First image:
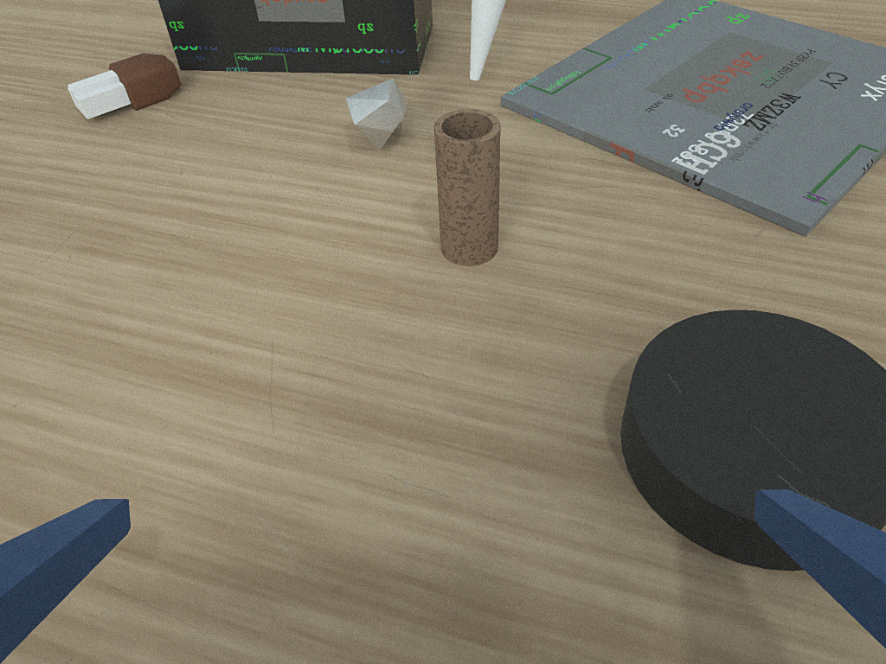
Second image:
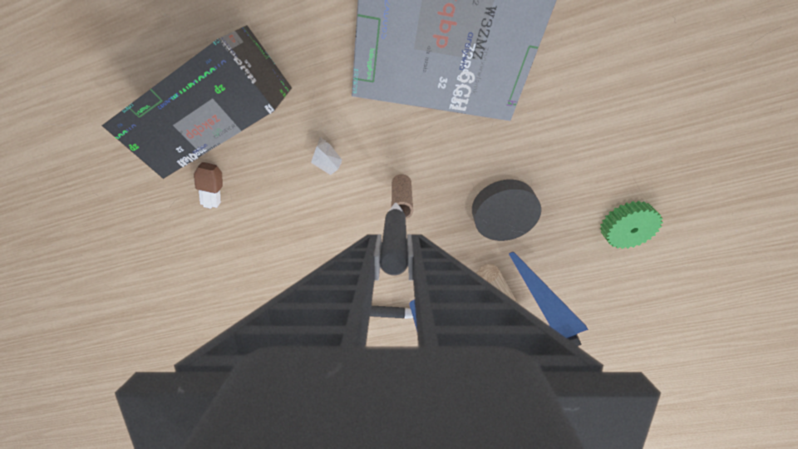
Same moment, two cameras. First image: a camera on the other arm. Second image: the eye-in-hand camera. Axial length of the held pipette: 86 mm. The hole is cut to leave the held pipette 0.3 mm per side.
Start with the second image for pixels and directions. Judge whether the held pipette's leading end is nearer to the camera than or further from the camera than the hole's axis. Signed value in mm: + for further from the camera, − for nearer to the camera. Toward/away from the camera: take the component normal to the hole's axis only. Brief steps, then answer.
The second image: tip at [395, 204], hole at [402, 211]
The first image: tip at [474, 79], hole at [467, 125]
Let g be the gap along the axis, d the offset away from the second image's camera, and s the offset to the right in the second image
s ≈ -4.1 mm
In the second image it looks -4.2 mm out along the axis: 0.6 g + 0.8 d + 0.01 s = -4.2
In the first image it looks 10.1 mm out along the axis: 0.86 g - 0.42 d - 0.28 s = 10.1
Solving: g = 5.8 mm, d = -9.5 mm
So: -9.5

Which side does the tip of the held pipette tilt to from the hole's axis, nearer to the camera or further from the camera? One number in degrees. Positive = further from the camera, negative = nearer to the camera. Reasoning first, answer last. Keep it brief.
Tip at [395, 204]
50 mm back along its center line: [394, 231]
If it were straight, that would be at [395, 261]
The difference has a component of 25.8 px nearer to the camera
At about 1.45 px/mm, that's 25.8 / 1.45 = 17.8 mm
Its rear end leans asin(17.8 / 50) = 21° that way, so its tip points further from the camera
So: 21

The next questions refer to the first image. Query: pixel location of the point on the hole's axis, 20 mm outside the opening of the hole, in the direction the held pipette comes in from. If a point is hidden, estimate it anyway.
[465, 37]

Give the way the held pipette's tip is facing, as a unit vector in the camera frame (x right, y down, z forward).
[-0.16, 0.86, 0.48]

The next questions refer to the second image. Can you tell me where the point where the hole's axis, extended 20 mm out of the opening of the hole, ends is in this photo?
[402, 230]

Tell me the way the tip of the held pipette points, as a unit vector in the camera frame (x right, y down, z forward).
[0.00, -0.32, 0.95]

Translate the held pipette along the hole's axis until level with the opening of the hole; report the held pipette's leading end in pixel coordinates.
[395, 199]

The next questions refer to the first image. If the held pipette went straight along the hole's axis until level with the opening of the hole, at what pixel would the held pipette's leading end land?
[474, 102]
